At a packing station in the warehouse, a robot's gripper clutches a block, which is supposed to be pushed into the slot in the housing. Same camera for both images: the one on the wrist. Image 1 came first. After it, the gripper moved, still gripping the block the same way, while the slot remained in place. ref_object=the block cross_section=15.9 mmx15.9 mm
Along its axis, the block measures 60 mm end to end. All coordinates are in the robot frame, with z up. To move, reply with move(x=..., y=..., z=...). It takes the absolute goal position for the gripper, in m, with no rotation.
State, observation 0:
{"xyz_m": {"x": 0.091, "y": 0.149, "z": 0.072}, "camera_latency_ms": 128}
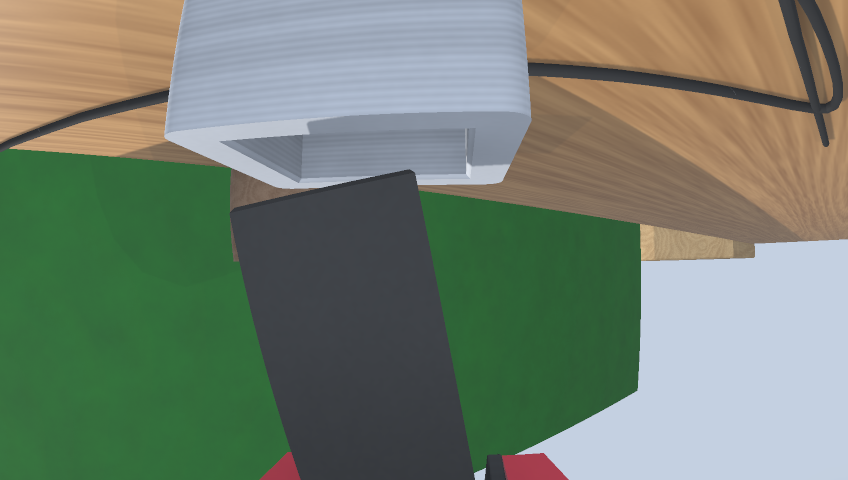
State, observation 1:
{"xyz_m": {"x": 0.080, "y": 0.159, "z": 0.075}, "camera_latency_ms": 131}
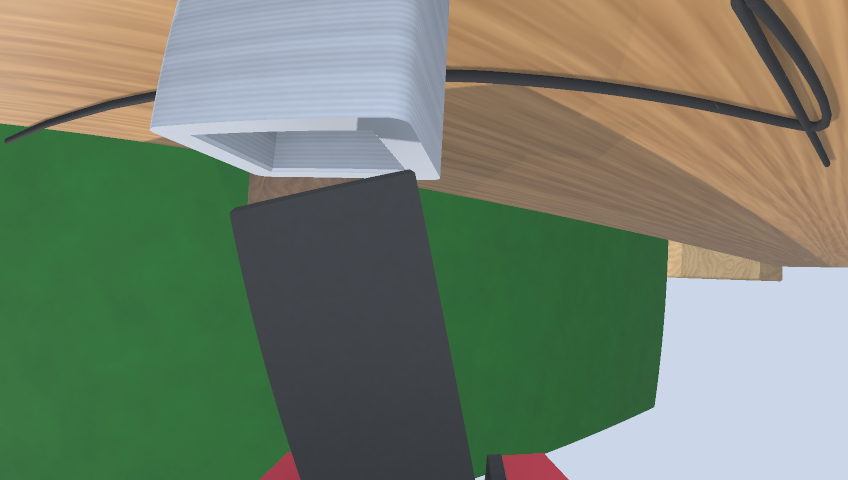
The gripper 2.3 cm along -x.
move(x=0.057, y=0.159, z=0.075)
